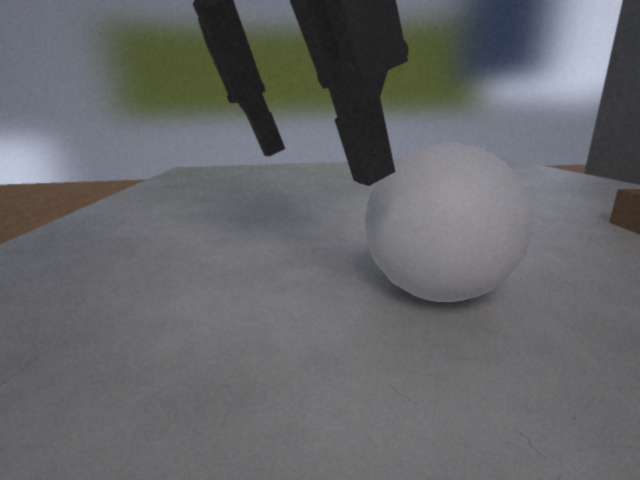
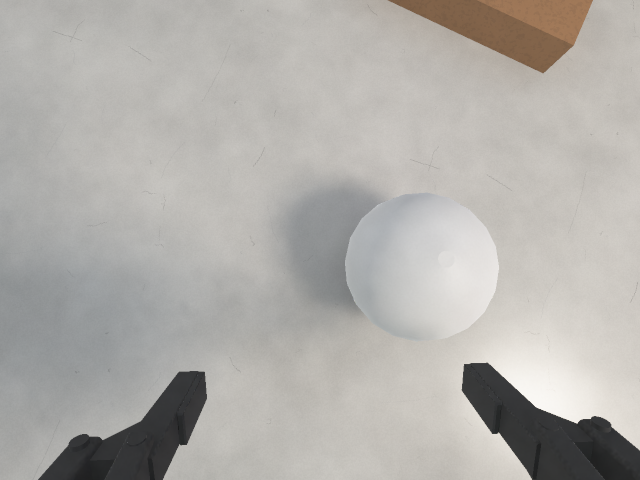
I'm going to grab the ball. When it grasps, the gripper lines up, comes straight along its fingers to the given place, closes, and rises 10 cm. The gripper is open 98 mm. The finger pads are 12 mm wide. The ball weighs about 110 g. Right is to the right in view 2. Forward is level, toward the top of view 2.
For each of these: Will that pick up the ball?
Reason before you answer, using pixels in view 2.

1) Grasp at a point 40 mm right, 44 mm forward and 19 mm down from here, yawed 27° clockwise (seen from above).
Open fingertips: (323, 222) and (517, 315)
Their height above the table: 42 mm
Way in: clear.
The fingers overlap it by 27 mm from their tips.
Width at the pads: 66 mm
Once gripped, the pads press on it about 10° from head-on.
Weight: about 110 g
Center of mass: (417, 265)
The pads can hold that.
Answer: Yes
